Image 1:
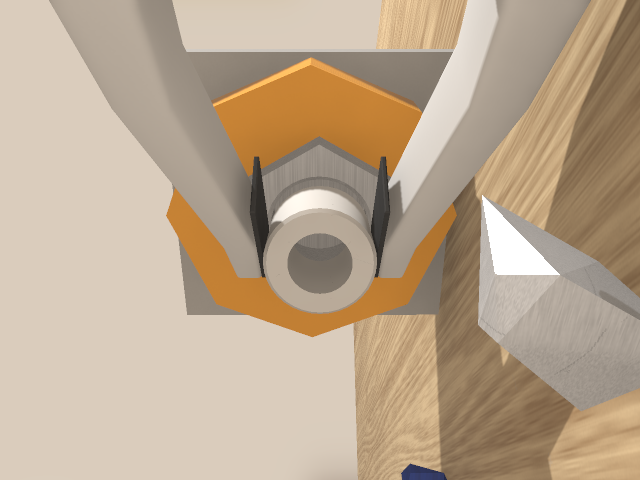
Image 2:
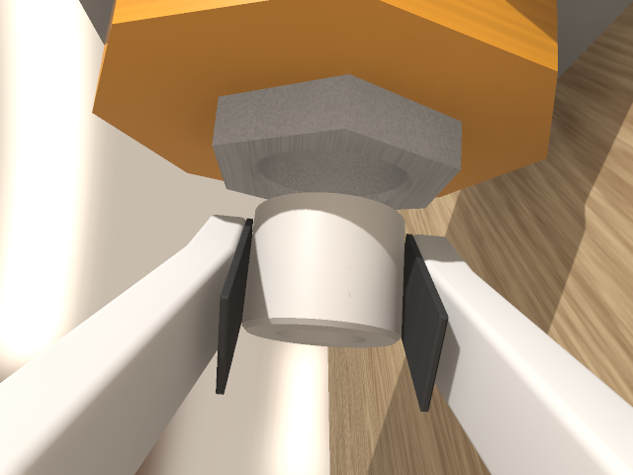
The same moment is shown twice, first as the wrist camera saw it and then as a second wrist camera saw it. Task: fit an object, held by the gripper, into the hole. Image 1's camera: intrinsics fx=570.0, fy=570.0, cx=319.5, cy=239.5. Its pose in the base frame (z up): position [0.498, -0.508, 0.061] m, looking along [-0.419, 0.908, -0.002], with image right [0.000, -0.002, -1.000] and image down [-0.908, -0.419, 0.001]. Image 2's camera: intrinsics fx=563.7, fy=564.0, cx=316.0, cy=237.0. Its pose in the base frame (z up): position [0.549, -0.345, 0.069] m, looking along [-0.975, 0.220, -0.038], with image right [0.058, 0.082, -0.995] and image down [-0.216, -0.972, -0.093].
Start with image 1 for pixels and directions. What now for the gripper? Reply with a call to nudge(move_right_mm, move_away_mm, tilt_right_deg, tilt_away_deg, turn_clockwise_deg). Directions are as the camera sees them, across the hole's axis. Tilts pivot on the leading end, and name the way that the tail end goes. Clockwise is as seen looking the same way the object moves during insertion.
nudge(-0.3, 1.8, 0, 5, 0)
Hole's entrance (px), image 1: (319, 226)
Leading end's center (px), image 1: (320, 234)
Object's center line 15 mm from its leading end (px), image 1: (320, 248)
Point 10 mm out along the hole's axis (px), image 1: (319, 237)
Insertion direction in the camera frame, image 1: [0.00, -0.42, 0.91]
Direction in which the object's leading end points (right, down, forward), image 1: [0.00, -0.34, 0.94]
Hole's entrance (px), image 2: (331, 180)
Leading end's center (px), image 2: (329, 221)
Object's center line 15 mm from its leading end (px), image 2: (325, 277)
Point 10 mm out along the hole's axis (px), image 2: (328, 216)
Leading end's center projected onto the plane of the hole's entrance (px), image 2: (333, 178)
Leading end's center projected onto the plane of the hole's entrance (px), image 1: (319, 222)
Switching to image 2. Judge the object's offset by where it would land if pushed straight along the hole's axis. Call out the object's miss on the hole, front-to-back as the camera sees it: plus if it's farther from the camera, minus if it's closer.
-1.8 mm
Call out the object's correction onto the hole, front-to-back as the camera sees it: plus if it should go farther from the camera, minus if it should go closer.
+1.8 mm
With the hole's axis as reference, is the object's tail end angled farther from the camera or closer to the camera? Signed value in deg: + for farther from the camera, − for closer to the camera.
-5
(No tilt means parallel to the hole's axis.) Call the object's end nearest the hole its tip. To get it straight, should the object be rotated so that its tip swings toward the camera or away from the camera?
Toward the camera
